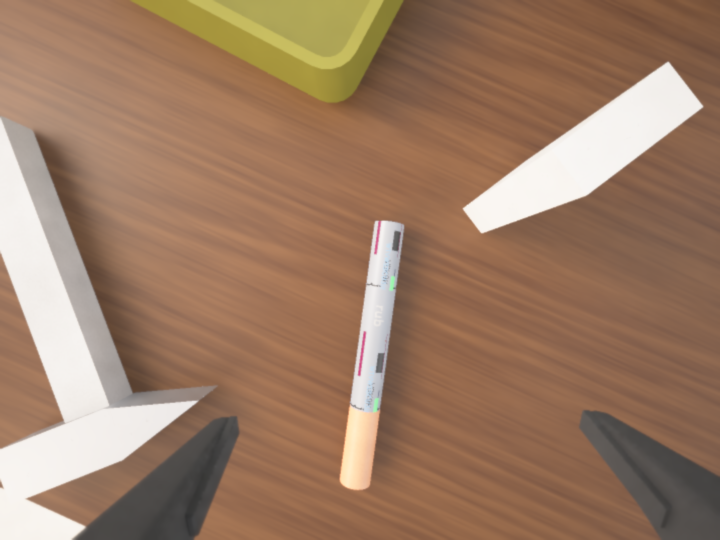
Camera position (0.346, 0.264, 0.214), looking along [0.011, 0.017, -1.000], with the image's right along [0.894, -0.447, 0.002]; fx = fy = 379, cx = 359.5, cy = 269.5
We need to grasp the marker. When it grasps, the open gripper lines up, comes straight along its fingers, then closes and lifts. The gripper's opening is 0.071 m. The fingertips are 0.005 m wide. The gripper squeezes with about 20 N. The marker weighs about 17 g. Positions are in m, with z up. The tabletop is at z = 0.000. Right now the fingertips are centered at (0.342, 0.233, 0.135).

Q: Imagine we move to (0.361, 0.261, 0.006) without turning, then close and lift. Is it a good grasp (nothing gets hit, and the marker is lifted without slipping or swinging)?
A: Yes

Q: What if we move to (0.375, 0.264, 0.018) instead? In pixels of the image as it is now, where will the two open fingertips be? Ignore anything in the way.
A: (341, 253) and (478, 251)

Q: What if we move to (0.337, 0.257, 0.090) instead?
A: (236, 311) and (453, 307)

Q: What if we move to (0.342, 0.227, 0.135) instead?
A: (250, 447) and (591, 442)

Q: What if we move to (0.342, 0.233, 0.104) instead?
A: (272, 383) and (518, 379)
